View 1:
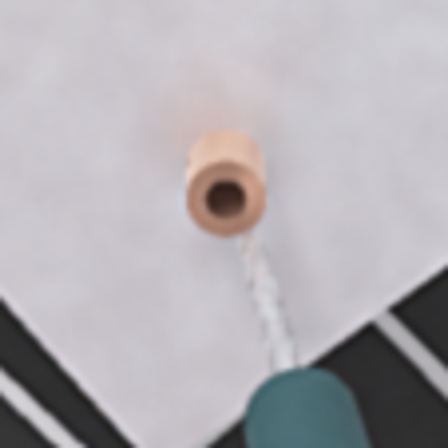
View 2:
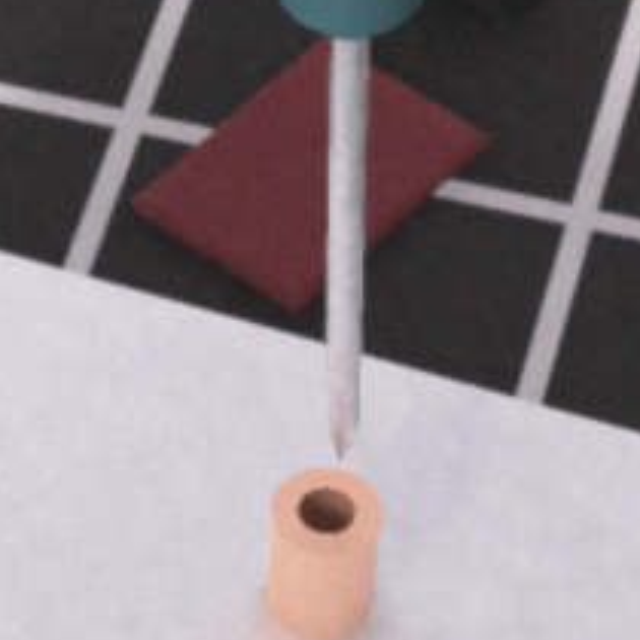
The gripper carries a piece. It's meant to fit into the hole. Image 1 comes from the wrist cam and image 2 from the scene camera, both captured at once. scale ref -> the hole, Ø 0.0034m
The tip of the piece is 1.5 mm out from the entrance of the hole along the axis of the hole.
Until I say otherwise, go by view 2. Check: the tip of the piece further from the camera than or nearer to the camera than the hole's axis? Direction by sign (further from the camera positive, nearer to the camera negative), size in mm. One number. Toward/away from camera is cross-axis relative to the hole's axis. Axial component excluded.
3
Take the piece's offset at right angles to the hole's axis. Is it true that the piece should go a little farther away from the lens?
No
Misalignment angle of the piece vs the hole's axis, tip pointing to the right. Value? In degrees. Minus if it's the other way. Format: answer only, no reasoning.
3
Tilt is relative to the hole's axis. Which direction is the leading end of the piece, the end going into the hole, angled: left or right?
right
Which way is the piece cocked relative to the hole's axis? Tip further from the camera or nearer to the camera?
nearer
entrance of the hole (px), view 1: (225, 199)
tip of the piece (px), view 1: (248, 230)
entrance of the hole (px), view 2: (326, 510)
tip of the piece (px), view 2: (341, 458)
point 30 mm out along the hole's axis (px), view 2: (364, 141)
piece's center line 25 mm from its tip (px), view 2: (348, 127)
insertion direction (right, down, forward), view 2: [-0.01, 0.53, 0.85]
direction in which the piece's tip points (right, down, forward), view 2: [0.04, 0.59, 0.81]
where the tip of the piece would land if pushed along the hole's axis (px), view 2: (339, 475)
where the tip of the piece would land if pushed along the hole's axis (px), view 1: (248, 223)
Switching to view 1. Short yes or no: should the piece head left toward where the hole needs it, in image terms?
Yes
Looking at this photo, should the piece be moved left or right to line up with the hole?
It should be moved left.
